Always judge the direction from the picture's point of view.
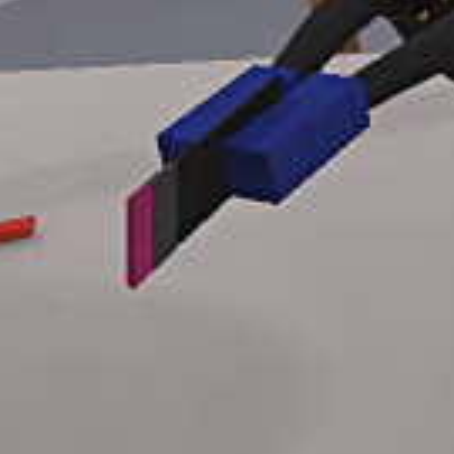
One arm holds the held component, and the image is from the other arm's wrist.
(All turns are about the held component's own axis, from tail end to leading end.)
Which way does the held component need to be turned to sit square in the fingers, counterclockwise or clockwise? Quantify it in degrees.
16° counterclockwise
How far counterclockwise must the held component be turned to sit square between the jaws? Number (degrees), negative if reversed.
16
